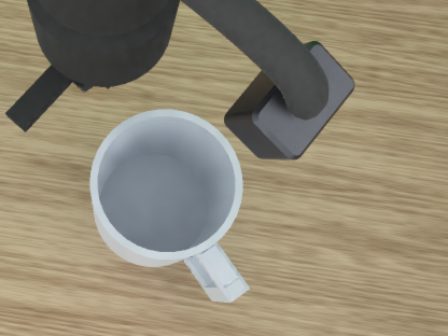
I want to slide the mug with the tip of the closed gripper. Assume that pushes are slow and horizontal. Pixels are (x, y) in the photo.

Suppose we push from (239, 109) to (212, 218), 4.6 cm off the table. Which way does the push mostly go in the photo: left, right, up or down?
down

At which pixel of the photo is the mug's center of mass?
(164, 207)

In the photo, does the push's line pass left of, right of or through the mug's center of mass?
Right of it

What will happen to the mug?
It slides, and turns clockwise by about 30° (seen from above).
